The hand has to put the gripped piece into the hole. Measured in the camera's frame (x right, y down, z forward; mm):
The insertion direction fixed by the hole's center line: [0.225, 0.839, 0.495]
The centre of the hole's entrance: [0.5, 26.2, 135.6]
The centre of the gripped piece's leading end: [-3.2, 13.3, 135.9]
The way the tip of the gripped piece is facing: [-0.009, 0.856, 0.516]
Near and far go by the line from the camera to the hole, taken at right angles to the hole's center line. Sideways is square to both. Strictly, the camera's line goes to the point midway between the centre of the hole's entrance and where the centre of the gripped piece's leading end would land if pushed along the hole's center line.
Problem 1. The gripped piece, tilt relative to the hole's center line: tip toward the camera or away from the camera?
away

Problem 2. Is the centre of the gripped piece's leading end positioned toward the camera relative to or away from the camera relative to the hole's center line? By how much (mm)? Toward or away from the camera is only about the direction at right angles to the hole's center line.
6.9 mm away

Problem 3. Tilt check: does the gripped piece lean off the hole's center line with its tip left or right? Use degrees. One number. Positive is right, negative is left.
-13
